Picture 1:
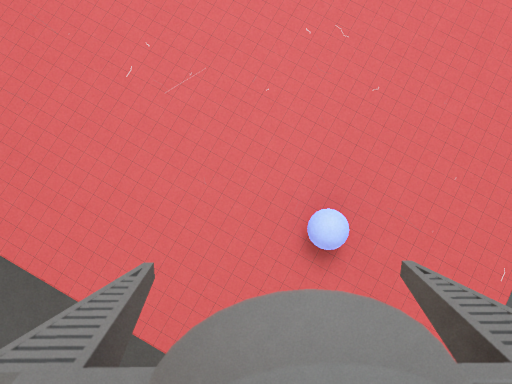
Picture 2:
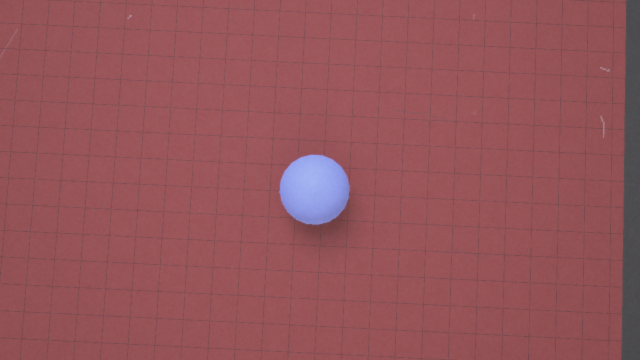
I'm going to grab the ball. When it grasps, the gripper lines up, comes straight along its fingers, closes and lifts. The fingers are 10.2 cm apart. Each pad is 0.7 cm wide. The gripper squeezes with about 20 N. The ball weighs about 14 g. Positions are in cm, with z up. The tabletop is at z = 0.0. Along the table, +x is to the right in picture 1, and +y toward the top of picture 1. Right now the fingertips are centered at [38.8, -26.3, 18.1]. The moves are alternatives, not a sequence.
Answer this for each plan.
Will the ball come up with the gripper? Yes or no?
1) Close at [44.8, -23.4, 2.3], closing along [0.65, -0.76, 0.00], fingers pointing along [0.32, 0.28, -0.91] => Yes
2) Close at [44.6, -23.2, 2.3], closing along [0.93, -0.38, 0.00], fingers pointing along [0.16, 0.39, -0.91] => Yes
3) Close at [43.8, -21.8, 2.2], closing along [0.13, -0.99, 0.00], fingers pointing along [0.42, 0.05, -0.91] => Yes
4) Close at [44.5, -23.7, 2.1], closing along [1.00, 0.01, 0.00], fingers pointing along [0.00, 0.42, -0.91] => Yes
